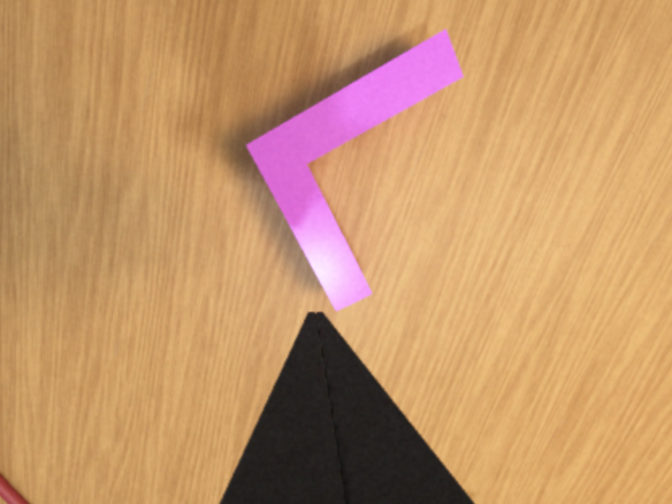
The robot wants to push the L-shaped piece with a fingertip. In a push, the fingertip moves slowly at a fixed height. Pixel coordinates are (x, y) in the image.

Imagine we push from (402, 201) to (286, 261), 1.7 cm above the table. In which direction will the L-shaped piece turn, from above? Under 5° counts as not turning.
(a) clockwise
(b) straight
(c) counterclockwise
a
